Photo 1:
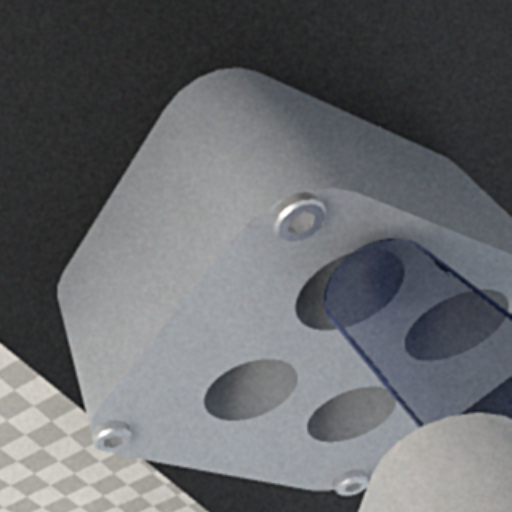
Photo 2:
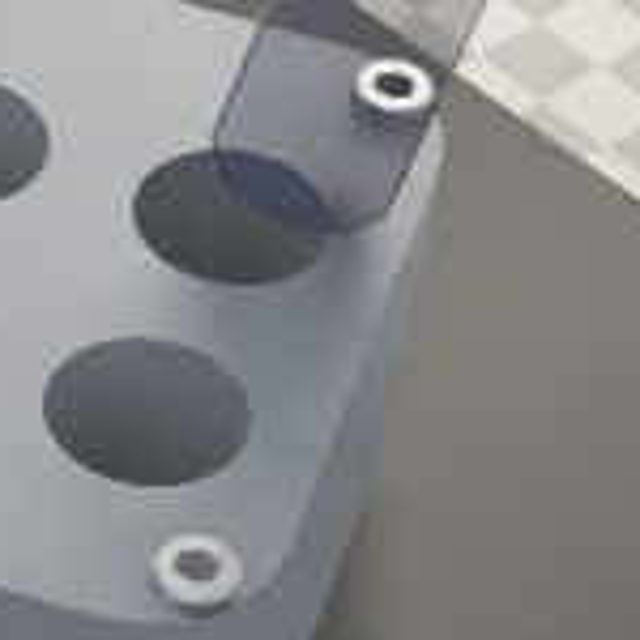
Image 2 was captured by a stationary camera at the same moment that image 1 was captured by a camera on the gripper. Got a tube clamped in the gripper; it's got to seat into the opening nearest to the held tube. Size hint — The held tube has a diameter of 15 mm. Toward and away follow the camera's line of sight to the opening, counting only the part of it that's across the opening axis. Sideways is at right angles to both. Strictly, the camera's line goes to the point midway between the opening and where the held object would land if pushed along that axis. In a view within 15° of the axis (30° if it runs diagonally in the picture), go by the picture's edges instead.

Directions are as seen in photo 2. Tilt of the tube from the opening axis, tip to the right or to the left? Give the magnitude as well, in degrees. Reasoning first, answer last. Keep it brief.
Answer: Tip at (296, 180)
10 mm back along its center line: (344, 73)
If it were straight, that would be at (314, 78)
The difference has a component of 28.8 px to the right
At about 13.27 px/mm, that's 28.8 / 13.27 = 2.2 mm
Its back end leans asin(2.2 / 10) = 13° that way, so its tip points to the left
Answer: 13° left
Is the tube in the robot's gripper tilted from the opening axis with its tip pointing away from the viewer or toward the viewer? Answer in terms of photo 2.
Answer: toward
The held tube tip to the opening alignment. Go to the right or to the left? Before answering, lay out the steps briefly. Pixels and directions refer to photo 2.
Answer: Tip at (296, 180), opening at (232, 216)
Gap along the axis ≈ 3.9 mm
Pushed straight in, it lands at (289, 218)
Its miss has a component of 57.2 px to the right
Scale that way ≈ 12.83 px/mm
Offset = 57.2 / 12.83 = 4.5 mm
Answer: left
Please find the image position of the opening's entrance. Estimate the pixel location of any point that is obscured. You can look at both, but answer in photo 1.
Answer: (349, 292)
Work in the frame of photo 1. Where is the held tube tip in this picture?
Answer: (376, 285)
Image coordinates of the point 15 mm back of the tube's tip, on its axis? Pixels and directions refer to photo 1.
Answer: (433, 341)
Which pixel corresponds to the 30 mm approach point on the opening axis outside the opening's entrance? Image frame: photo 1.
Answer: (464, 460)
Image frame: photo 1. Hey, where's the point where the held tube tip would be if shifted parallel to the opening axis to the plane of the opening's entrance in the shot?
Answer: (363, 267)
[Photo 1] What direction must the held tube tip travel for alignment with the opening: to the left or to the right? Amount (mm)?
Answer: 3.3 mm left
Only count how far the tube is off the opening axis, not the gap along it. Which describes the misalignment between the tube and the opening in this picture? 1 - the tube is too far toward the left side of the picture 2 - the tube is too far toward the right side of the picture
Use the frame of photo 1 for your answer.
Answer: 2
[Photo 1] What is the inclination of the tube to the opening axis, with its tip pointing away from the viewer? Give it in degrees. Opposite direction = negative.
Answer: +15
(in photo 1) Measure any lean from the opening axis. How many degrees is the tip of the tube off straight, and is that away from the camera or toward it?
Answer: 15°, away from the camera
